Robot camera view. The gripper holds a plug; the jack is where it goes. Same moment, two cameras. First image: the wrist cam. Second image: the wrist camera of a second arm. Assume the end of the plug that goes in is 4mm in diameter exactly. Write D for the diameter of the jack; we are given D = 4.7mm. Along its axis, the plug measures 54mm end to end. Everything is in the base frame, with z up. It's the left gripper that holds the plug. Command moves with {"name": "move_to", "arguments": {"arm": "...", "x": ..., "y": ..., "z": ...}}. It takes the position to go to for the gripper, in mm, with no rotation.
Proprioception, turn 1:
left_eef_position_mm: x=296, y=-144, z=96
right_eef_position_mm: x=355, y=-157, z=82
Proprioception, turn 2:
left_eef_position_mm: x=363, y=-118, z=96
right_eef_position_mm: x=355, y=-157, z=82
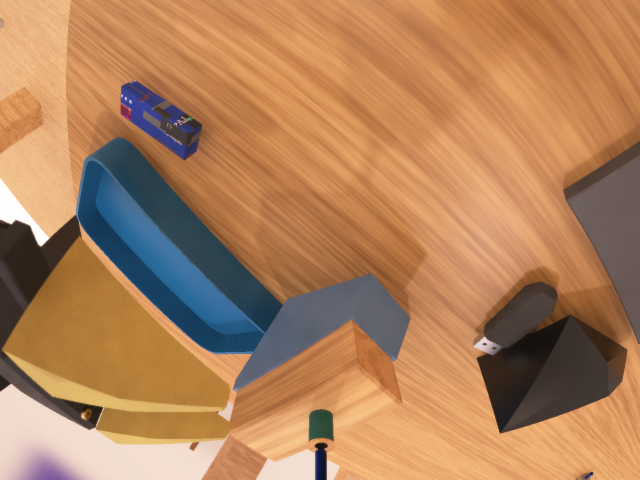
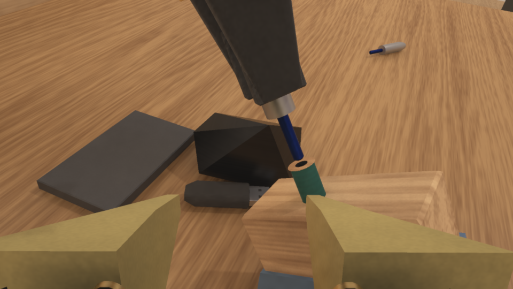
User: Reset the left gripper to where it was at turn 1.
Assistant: {"name": "move_to", "arguments": {"arm": "left", "x": 296, "y": -144, "z": 96}}
